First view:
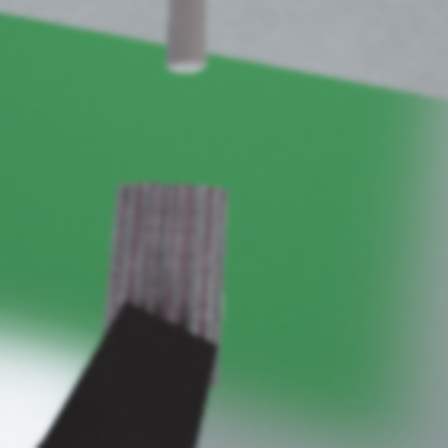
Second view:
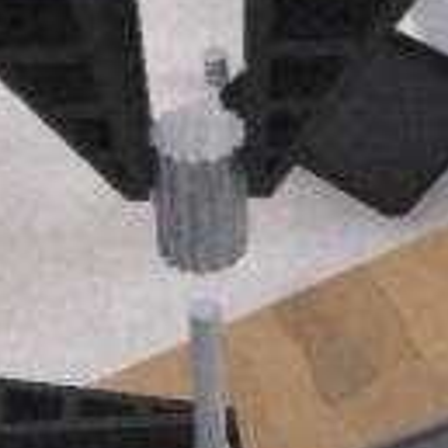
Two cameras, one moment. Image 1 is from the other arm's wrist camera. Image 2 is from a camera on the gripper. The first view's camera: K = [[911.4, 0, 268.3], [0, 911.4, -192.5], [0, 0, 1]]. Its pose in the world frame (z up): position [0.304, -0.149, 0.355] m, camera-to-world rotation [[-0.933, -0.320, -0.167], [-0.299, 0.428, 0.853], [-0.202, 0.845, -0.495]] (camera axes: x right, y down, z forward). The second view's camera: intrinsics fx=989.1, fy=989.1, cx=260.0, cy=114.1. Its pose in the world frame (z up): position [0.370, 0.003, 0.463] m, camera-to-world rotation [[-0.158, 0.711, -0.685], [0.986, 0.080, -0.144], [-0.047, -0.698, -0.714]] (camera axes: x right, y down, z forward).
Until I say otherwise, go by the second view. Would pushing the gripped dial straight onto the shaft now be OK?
Not yet. Tilt the gripped dial's back end 3 deg to the far side, pivoting on its leading end. Shift the gripped dial 1 mm to the far side. Then slide it straight on.
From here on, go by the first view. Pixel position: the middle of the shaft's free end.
[186, 68]
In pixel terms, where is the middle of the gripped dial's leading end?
[173, 187]
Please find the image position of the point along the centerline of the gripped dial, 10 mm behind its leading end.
[166, 275]
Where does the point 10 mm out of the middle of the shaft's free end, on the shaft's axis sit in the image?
[184, 147]
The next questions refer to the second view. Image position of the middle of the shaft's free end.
[204, 307]
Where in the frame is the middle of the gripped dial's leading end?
[202, 242]
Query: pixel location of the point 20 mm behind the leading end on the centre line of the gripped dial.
[197, 139]
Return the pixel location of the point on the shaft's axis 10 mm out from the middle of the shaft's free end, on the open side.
[201, 260]
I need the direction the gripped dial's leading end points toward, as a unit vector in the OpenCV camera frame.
[0.00, 0.81, 0.58]
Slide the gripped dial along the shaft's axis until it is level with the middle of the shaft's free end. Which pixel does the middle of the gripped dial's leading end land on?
[206, 313]
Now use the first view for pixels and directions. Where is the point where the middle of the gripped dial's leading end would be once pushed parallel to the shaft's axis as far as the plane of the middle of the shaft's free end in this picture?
[175, 69]
